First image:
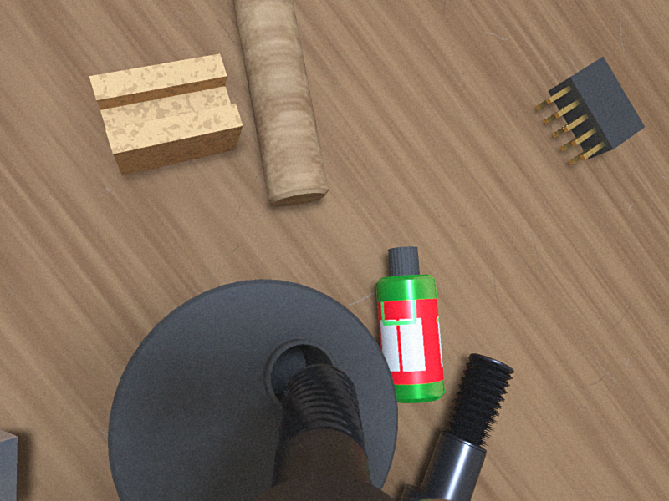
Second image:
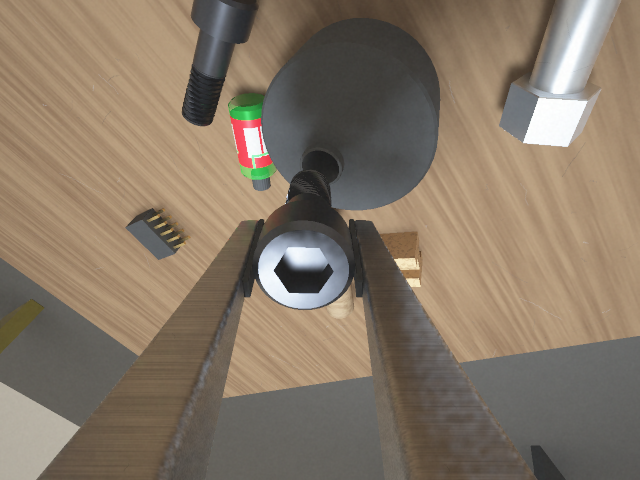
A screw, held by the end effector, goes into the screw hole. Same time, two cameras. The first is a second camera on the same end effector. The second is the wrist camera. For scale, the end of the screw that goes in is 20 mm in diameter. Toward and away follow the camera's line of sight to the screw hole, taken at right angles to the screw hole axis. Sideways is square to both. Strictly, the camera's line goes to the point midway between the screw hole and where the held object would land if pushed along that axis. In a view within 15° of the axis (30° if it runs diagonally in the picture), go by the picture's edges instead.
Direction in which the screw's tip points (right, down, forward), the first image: [-0.04, -0.16, 0.99]
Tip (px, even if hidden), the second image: (309, 188)
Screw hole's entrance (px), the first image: (303, 377)
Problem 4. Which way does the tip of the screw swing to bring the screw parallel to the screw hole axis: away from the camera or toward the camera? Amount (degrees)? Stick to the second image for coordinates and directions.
Toward, 21.0°
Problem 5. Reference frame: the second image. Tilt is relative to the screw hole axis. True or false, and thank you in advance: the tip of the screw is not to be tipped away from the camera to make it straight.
True
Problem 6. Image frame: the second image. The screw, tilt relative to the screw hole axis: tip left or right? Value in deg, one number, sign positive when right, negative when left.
-6.4
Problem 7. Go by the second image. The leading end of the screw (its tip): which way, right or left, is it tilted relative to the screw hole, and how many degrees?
Left, 6.4°
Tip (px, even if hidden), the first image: (319, 396)
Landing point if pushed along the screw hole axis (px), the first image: (300, 386)
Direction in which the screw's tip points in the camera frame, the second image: [0.00, -0.43, 0.90]
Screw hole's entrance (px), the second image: (320, 167)
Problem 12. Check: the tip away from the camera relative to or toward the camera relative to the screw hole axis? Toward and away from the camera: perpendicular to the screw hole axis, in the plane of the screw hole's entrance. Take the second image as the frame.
Toward
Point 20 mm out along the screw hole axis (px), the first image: (319, 384)
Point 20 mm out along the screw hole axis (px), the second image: (310, 188)
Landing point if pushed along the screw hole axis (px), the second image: (321, 163)
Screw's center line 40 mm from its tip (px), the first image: (321, 488)
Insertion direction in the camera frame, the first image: [-0.28, 0.13, 0.95]
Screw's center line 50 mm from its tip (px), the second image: (306, 231)
